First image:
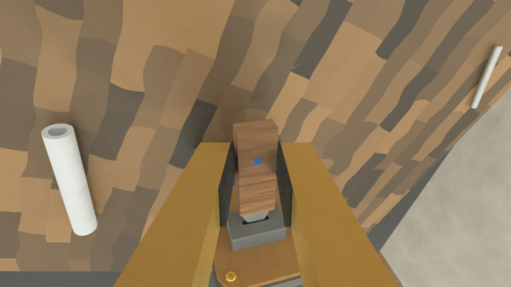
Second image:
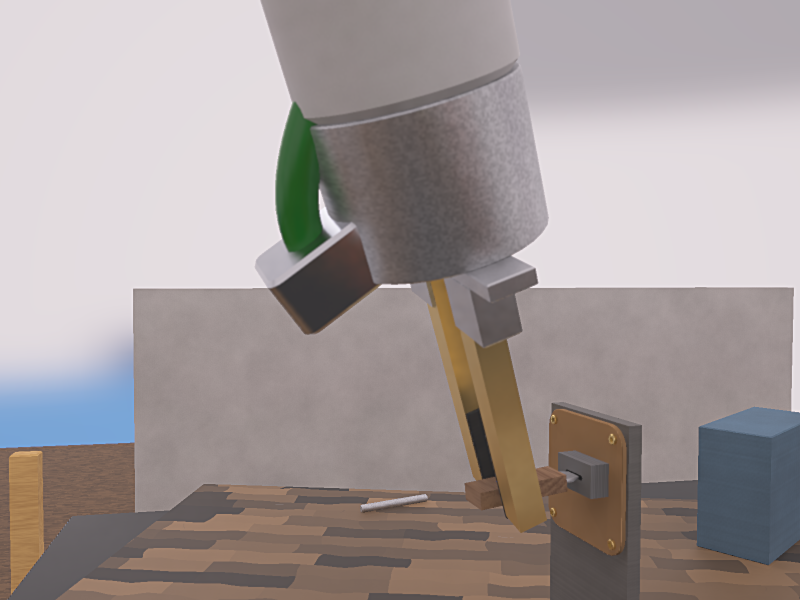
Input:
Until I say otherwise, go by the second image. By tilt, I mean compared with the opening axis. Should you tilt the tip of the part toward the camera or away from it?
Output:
away

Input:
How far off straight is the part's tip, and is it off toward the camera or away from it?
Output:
3°, toward the camera

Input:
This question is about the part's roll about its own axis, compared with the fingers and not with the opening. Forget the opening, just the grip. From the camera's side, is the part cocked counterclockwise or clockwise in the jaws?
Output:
counterclockwise

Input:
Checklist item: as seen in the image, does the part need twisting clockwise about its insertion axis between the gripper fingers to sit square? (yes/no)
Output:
Yes

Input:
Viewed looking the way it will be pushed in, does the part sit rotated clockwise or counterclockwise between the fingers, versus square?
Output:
counterclockwise

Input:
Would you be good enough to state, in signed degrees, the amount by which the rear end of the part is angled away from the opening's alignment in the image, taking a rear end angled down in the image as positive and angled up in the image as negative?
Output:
+5°

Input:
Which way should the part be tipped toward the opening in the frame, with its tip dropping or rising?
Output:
dropping
